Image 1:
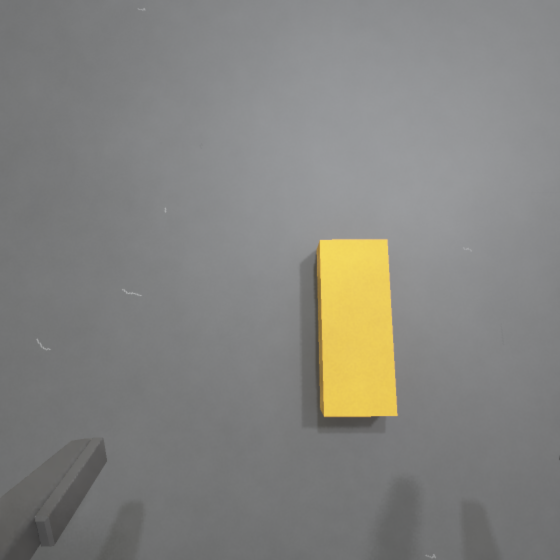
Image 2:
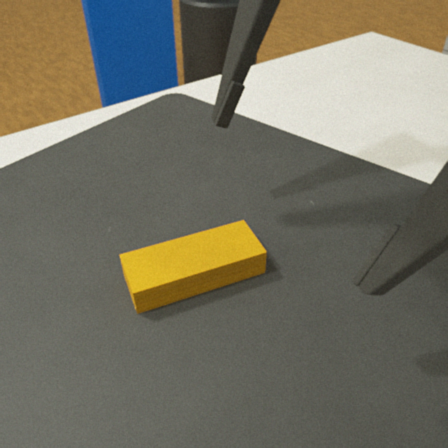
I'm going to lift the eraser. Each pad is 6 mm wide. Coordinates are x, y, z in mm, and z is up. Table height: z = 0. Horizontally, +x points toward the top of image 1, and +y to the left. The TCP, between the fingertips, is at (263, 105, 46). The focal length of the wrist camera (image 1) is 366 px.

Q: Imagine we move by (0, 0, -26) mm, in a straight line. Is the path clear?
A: Yes.
